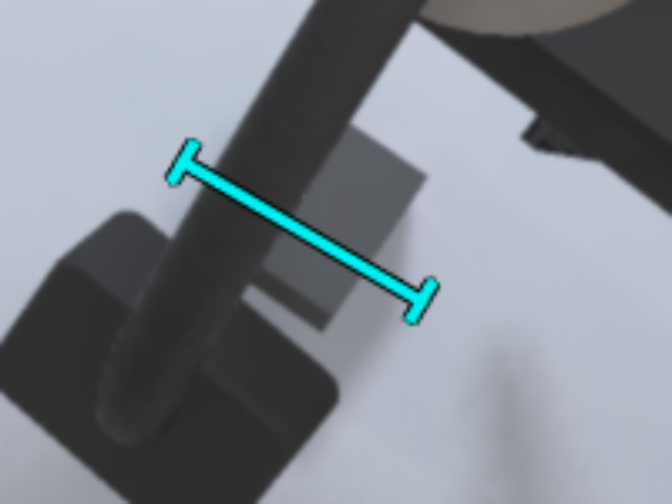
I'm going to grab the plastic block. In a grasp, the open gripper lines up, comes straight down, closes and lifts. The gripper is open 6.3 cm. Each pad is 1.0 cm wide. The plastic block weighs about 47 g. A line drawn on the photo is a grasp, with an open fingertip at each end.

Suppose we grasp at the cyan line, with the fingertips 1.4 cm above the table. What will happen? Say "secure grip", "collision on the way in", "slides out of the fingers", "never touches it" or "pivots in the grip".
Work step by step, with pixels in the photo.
Open fingertips: [183, 161] and [421, 301]
Way in: clear.
The fingers overlap it by 2.5 cm from their tips.
Width at the pads: 3.5 cm
Once gripped, the pads press on it head-on.
Weight: about 47 g
Center of mass: [309, 212], 0.4 cm horizontally from the middle of where it's gripped
The pads can hold that.
Answer: secure grip
